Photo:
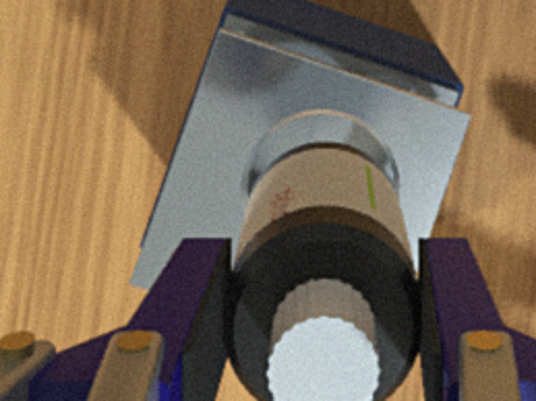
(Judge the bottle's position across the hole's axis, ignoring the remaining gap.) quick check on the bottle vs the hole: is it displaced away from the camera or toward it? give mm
toward the camera, 9.2 mm
